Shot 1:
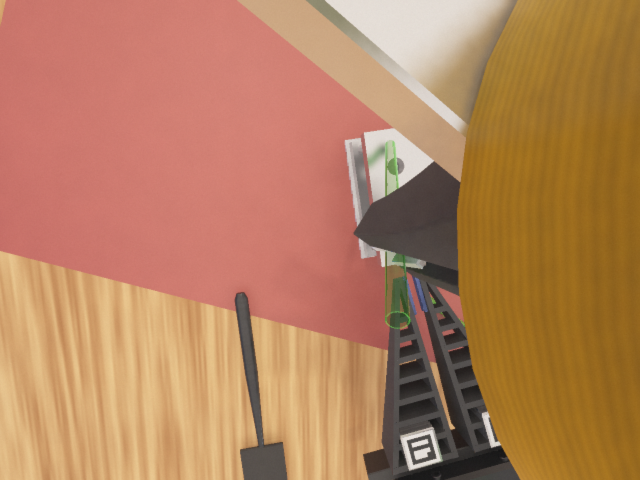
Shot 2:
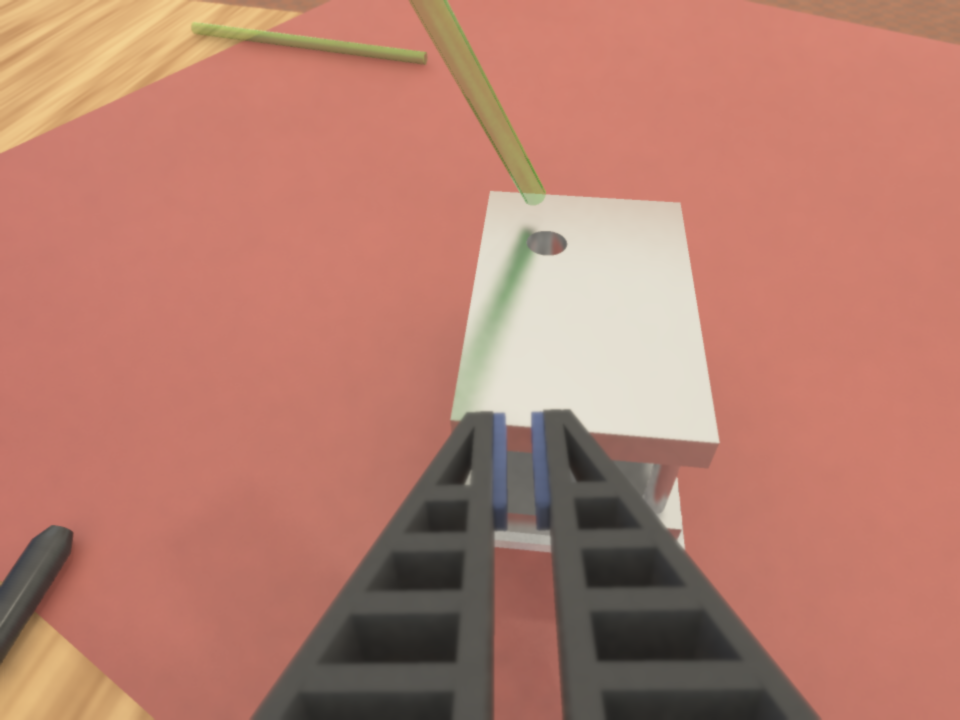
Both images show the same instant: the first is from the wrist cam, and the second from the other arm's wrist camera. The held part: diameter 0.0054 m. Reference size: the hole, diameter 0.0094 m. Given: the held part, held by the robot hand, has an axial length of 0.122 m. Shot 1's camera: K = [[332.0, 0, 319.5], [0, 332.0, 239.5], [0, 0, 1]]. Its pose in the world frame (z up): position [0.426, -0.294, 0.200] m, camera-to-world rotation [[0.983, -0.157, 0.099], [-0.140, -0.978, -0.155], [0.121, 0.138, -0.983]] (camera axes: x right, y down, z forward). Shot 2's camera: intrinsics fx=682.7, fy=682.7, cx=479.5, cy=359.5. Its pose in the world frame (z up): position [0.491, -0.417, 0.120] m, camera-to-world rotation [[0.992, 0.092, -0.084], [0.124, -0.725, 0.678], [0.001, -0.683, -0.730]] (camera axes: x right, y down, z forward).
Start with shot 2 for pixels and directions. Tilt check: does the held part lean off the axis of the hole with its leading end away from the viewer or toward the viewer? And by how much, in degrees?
24° away
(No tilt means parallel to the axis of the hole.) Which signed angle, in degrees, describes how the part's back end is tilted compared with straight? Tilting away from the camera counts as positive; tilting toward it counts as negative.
-24°
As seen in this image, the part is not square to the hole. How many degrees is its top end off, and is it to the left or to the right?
19 degrees, to the left
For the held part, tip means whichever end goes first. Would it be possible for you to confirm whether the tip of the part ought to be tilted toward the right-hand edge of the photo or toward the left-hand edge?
It ought to be tilted toward the left-hand edge.
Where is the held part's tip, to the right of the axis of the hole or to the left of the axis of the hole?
Left
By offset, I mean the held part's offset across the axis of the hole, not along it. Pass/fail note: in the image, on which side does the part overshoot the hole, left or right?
Left
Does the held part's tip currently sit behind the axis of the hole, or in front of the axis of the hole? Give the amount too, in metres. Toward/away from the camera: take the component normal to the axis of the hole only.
0.0111 m behind
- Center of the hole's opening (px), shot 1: (396, 166)
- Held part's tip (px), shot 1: (390, 145)
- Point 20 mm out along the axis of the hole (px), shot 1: (410, 163)
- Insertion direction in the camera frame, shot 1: [-0.12, -0.14, 0.98]
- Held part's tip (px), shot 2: (534, 195)
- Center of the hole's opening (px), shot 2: (546, 243)
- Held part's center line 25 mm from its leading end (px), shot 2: (498, 129)
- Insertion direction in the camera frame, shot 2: [0.00, 0.68, 0.73]
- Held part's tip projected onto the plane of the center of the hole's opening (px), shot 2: (533, 214)
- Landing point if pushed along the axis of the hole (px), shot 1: (386, 146)
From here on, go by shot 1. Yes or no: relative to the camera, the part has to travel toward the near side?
No
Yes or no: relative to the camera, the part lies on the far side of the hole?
No
